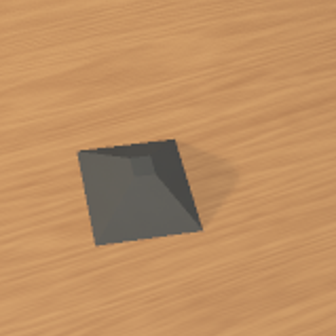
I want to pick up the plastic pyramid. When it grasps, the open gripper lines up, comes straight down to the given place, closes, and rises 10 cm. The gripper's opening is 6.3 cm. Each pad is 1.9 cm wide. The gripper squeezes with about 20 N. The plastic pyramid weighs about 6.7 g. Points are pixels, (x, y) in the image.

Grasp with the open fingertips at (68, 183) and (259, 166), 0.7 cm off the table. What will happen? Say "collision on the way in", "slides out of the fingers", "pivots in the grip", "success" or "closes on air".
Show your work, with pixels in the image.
Way in: clear.
The fingers overlap it by 0.8 cm from their tips.
They meet a corner or a slope.
That's too steep for friction to hold.
Answer: slides out of the fingers
